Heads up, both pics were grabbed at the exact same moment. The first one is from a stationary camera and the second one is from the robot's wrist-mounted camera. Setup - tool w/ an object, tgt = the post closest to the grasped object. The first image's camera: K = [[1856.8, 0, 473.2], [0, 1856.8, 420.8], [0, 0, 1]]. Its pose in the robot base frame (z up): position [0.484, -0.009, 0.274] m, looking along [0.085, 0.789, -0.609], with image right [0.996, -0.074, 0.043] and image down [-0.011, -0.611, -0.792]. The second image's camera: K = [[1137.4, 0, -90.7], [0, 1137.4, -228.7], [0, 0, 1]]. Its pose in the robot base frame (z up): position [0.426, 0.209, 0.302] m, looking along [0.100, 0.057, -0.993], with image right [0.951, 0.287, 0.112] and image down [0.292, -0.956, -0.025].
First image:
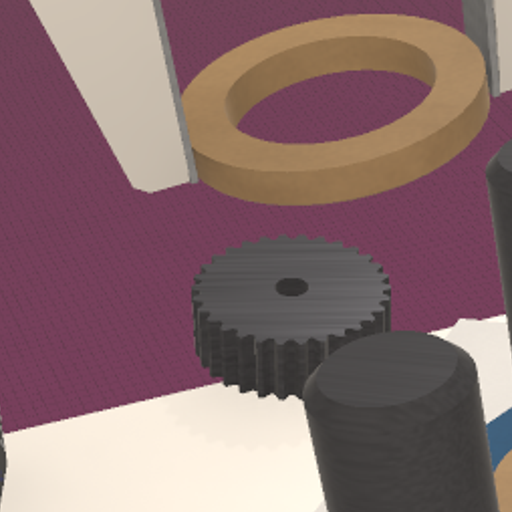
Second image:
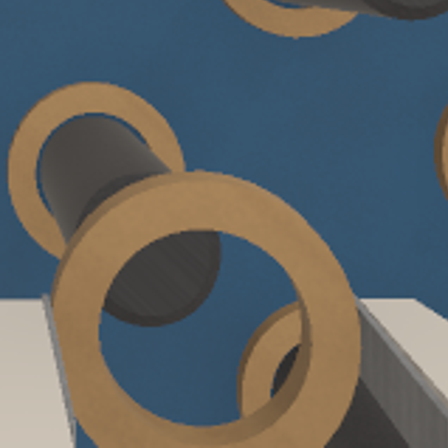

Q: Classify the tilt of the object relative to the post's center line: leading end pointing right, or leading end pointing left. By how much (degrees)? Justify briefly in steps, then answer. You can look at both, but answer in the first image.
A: Leading end at (337, 122)
10 mm back along its center line: (319, 37)
If it were straight, that would be at (320, 33)
The difference has a component of 1.5 px left
At about 9.75 px/mm, that's 1.5 / 9.75 = 0.2 mm
Its back end leans asin(0.2 / 10) = 1° that way, so its leading end points right
Answer: 1° right

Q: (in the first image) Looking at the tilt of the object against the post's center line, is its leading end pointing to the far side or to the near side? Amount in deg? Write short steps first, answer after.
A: If it were straight, the object would be seen about 67° from end-on
It's seen about 61° from end-on
Its back end leans 67 - 61 = 6° to the near side, so its leading end points to the far side
Answer: 6° to the far side
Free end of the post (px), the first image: (386, 367)
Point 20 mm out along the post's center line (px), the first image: (357, 212)
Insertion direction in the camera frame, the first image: [0.14, 0.83, 0.54]
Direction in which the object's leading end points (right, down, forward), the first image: [0.14, 0.77, 0.62]
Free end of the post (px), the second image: (149, 252)
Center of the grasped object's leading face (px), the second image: (197, 321)
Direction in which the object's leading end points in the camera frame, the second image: [0.06, 0.07, 1.00]
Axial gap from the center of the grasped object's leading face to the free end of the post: 30.7 mm
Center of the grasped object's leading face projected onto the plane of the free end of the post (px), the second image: (148, 249)
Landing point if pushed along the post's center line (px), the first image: (384, 366)
